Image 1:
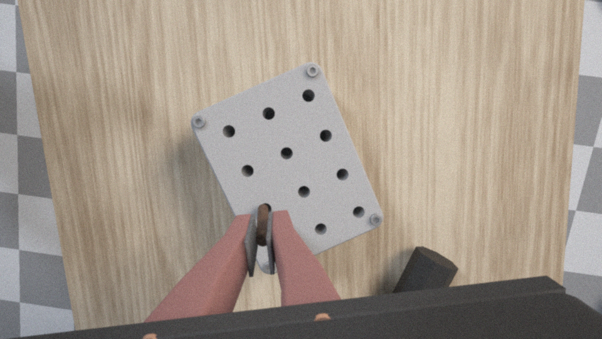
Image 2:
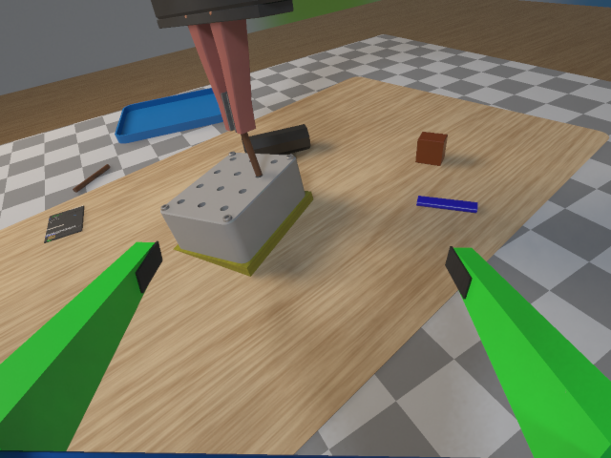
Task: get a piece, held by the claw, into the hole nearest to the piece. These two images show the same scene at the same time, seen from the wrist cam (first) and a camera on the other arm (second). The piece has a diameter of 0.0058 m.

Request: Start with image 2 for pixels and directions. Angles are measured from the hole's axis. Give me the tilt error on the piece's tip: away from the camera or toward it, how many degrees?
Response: Toward the camera, 3°
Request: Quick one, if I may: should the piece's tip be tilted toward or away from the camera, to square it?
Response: Away
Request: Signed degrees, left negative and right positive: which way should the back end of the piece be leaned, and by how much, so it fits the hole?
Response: +2°
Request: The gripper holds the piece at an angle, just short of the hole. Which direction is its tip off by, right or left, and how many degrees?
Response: Right, 2 degrees
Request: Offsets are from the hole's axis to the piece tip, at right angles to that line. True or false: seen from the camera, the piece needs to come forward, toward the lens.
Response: False
